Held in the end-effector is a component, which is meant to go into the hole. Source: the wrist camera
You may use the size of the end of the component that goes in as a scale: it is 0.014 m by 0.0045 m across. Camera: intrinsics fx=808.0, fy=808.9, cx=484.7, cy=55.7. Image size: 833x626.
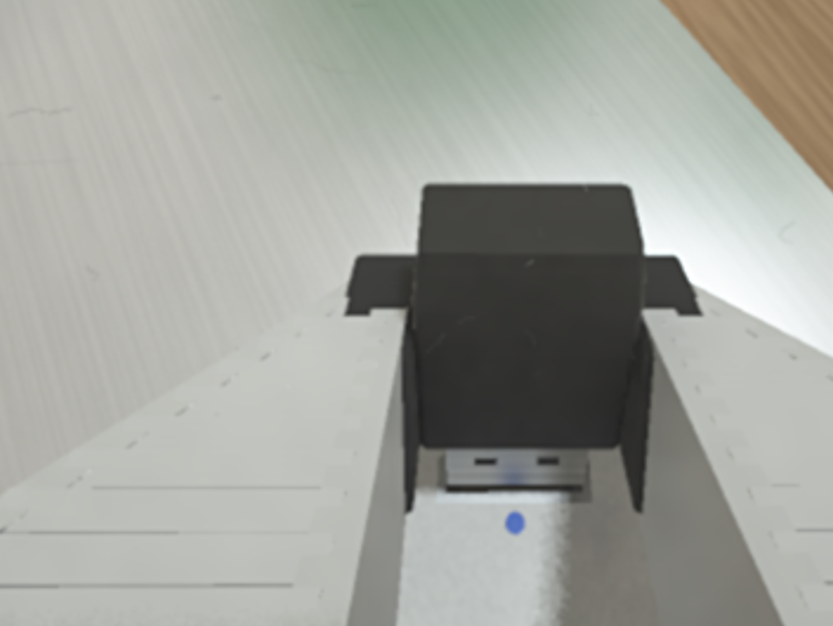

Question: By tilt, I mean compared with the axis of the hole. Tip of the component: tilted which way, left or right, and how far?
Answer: 2.1° to the right
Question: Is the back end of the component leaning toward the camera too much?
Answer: No
